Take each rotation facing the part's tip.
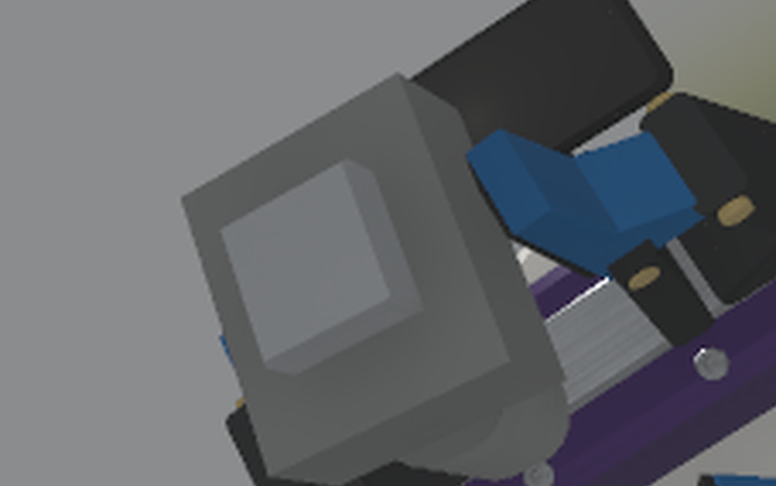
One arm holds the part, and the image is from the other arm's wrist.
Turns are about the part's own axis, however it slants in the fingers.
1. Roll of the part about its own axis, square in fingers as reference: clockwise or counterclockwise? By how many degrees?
Clockwise, 9°
